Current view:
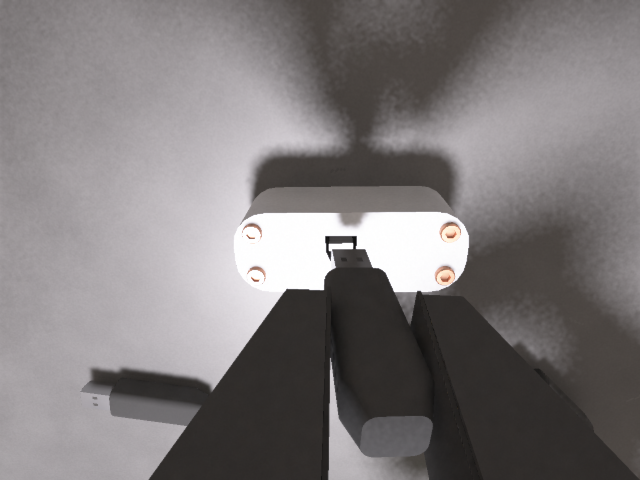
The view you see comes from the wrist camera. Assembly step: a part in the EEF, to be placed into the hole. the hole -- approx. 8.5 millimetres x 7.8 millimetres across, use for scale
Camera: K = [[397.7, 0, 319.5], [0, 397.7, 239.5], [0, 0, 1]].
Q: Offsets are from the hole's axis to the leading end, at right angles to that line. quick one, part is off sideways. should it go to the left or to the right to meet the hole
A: to the left

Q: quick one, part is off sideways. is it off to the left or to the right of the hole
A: to the right

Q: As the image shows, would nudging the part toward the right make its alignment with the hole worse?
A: Yes

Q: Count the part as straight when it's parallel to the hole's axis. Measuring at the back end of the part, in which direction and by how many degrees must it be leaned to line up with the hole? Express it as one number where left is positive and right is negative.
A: +6°

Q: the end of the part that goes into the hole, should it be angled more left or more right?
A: right

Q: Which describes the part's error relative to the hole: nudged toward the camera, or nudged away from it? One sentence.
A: It's nudged toward the camera.

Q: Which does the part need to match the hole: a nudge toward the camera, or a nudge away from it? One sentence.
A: It needs a nudge away from the camera.
